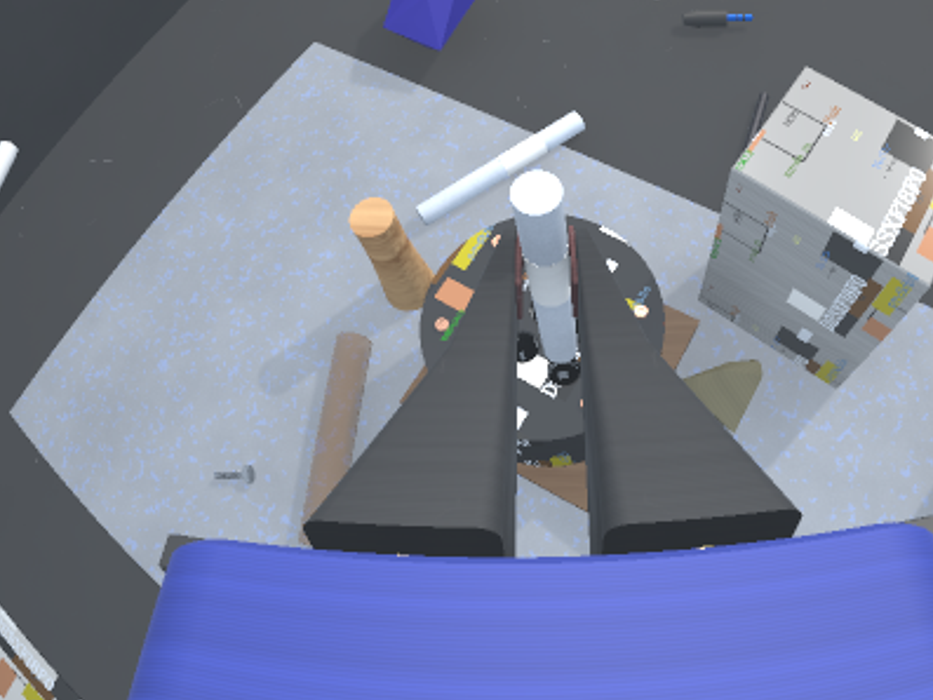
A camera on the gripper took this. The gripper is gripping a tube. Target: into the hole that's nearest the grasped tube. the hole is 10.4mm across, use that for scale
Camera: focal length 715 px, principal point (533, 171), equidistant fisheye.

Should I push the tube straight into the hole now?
Yes. It's lined up and straight, so guide it straight in.
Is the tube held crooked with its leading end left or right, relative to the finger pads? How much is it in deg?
right, 3°
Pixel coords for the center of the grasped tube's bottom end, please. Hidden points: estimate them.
(560, 348)
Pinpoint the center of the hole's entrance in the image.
(563, 369)
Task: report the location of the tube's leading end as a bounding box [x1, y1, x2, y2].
[545, 334, 575, 362]
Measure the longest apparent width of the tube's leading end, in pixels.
31 px
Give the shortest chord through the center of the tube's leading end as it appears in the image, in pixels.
28 px
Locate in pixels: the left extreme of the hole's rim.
(547, 372)
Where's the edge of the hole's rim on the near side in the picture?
(566, 384)
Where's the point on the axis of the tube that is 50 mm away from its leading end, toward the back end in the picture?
(548, 272)
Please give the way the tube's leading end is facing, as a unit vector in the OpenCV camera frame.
[0.09, 0.56, 0.82]
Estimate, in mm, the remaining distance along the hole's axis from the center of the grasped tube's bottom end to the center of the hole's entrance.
19 mm
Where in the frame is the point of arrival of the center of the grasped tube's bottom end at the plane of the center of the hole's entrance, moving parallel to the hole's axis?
(564, 368)
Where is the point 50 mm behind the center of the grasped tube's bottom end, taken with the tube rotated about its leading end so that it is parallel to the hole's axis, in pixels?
(547, 272)
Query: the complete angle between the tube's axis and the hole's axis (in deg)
0°
